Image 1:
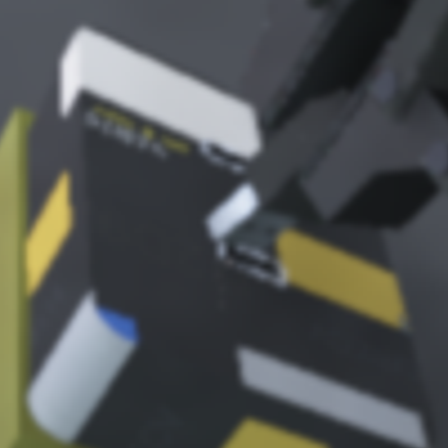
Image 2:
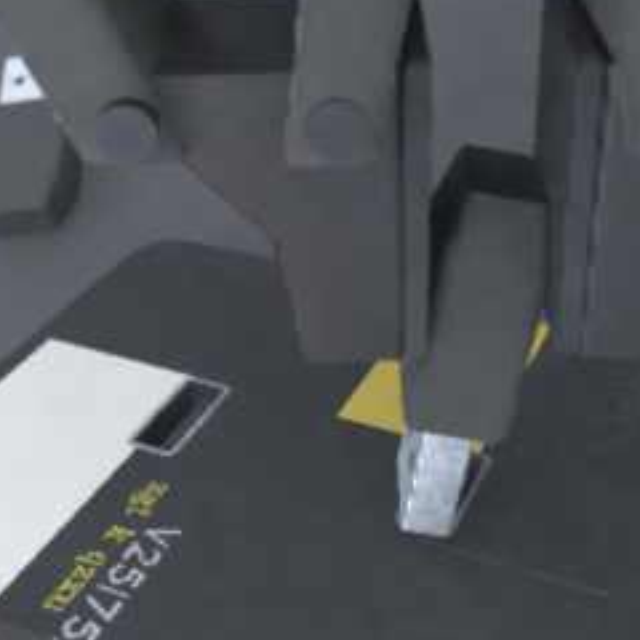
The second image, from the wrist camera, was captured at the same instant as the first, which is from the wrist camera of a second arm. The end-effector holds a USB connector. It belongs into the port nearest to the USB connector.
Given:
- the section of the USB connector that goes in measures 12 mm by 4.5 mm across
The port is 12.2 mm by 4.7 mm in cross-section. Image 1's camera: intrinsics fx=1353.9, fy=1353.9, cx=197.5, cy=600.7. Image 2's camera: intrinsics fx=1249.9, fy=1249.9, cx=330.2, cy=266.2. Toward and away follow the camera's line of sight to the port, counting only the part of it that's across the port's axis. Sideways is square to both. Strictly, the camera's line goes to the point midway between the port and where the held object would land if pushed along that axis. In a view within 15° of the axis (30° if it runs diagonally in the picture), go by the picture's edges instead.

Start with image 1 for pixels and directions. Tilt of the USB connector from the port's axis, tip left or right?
left

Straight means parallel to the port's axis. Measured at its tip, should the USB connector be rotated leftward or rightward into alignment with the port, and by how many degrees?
Rightward, 13°

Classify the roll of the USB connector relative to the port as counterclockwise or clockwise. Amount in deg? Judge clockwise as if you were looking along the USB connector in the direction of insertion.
counterclockwise, 23 degrees

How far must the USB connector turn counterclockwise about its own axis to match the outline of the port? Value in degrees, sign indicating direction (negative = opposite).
-23

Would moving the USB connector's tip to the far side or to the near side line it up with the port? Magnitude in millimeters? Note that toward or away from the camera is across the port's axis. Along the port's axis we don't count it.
far side, 2 mm
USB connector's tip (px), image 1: (234, 236)
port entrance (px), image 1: (252, 261)
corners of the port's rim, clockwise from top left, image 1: (221, 241), (279, 265), (282, 282), (223, 257)
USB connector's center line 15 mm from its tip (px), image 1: (293, 185)
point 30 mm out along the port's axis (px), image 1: (347, 126)
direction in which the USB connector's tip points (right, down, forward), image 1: [-0.64, 0.40, 0.65]
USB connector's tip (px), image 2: (421, 497)
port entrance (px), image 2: (444, 488)
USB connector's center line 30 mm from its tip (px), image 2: (492, 215)
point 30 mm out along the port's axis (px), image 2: (451, 229)
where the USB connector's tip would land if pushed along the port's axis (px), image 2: (421, 520)
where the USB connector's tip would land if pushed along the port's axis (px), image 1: (226, 249)

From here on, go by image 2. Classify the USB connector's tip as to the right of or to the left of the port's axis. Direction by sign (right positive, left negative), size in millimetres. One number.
-2
